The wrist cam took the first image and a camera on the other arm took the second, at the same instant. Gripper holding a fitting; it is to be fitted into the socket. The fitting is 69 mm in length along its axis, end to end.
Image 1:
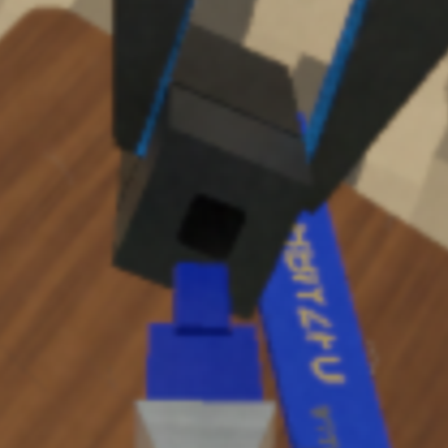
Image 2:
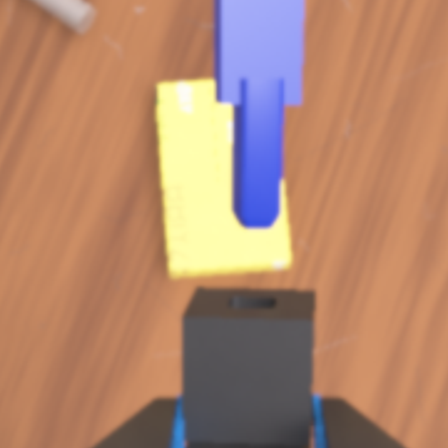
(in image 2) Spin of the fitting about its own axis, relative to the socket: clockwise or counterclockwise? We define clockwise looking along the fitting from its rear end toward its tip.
Counterclockwise
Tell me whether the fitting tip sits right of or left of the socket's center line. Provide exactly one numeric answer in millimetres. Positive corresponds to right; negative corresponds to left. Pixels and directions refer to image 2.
0
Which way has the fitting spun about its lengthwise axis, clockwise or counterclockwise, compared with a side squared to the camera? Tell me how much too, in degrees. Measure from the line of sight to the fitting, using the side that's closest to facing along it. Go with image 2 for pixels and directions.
Hard to tell from this view: somewhere between 11° counterclockwise and 39° counterclockwise. A closer look or another angle would help.
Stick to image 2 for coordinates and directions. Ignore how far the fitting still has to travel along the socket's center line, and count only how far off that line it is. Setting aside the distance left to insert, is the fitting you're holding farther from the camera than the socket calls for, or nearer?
Farther
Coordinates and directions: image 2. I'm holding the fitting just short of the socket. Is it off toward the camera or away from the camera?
It's off away from the camera.
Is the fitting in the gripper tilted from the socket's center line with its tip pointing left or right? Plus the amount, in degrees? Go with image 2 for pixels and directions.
0°
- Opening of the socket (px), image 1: (211, 227)
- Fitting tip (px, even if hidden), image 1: (200, 283)
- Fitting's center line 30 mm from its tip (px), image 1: (203, 405)
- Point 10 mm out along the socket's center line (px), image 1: (212, 260)
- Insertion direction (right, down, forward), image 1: [-0.01, -0.52, 0.85]
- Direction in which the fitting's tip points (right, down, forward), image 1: [-0.01, -0.52, 0.85]
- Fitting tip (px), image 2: (255, 227)
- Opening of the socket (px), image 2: (252, 302)
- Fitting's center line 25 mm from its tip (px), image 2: (258, 20)
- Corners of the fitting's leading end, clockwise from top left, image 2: (237, 225), (264, 224), (273, 229), (246, 230)
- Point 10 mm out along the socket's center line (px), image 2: (253, 225)
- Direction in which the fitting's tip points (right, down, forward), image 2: [-0.01, 0.94, 0.35]
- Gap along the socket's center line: 9 mm
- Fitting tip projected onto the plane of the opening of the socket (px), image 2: (254, 297)
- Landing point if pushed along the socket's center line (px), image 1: (199, 252)
